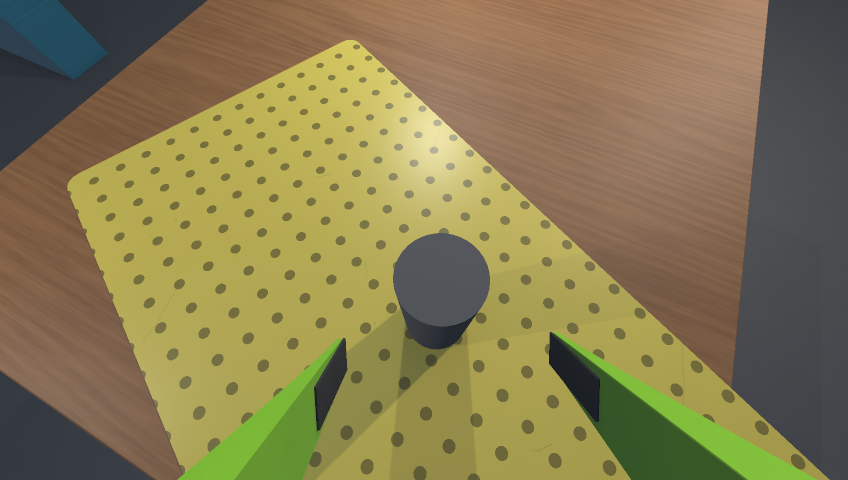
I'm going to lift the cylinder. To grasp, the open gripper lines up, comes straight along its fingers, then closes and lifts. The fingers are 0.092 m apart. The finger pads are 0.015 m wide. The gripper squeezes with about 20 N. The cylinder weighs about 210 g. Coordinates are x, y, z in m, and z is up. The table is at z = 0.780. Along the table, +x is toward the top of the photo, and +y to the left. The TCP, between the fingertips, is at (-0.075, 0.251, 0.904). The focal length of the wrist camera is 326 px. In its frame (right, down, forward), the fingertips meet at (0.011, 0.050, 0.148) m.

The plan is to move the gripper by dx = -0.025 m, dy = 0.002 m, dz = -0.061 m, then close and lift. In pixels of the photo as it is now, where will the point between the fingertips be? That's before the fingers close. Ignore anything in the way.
(439, 405)

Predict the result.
The fingers miss it, and close on air.

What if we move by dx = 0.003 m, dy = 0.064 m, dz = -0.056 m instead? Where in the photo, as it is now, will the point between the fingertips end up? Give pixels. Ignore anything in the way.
(338, 354)

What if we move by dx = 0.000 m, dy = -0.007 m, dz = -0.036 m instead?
(457, 357)

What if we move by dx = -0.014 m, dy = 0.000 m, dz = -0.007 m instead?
(447, 384)

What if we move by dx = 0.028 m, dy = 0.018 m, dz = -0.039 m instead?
(413, 308)

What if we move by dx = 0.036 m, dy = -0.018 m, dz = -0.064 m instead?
(467, 304)

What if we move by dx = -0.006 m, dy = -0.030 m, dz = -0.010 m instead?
(509, 365)

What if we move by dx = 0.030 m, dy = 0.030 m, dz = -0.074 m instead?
(397, 316)

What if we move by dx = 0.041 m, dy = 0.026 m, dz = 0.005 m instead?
(392, 262)
